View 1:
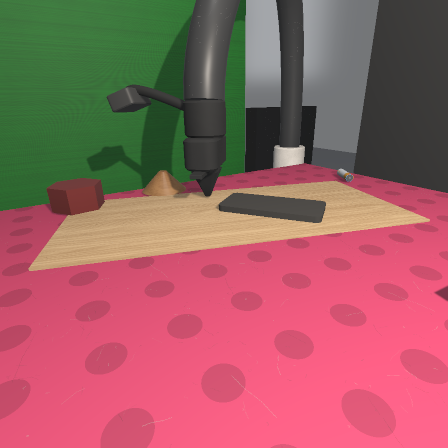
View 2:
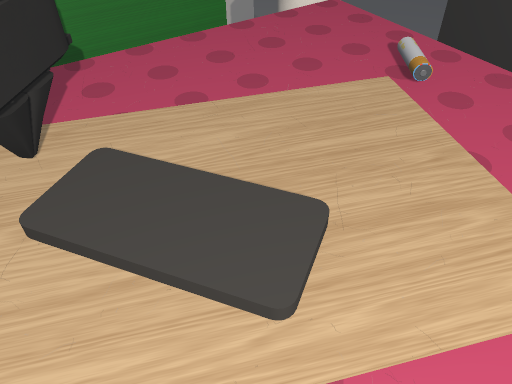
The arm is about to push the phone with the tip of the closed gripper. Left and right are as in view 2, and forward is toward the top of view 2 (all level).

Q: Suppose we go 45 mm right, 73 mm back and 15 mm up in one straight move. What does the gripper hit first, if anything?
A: Nothing
